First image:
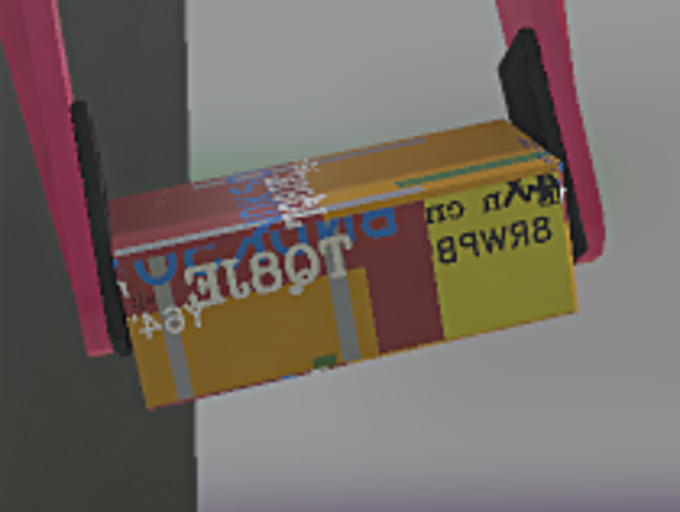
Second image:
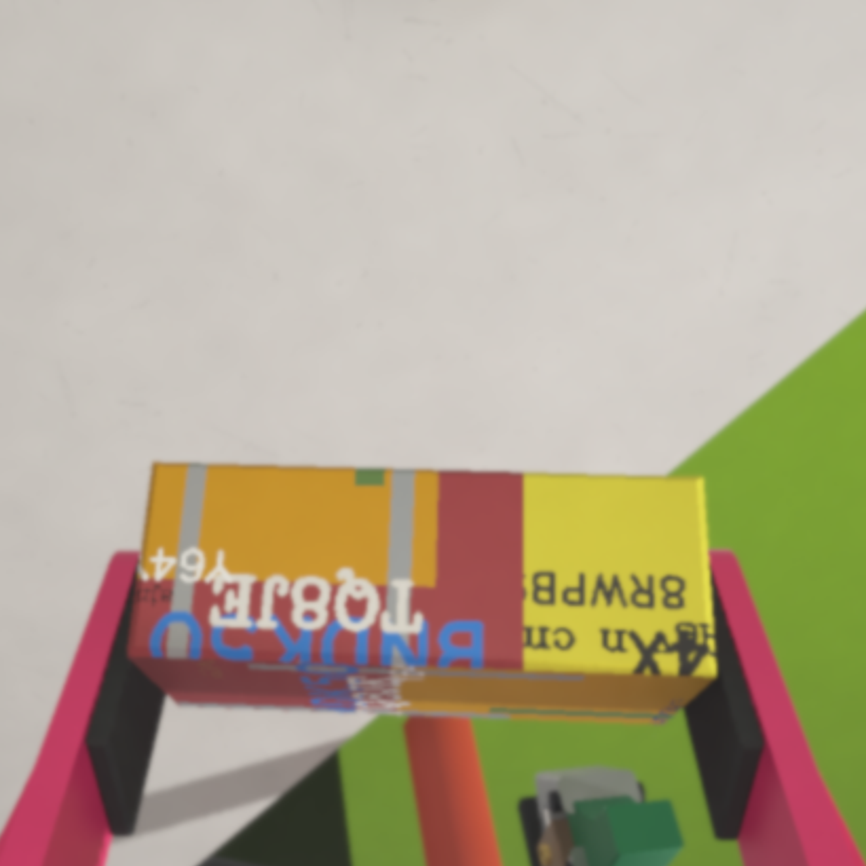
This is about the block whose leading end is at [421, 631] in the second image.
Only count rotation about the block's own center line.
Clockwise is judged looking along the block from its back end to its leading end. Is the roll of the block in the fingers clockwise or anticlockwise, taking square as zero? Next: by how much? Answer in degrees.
2° clockwise

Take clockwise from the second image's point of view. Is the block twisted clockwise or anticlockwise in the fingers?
Clockwise
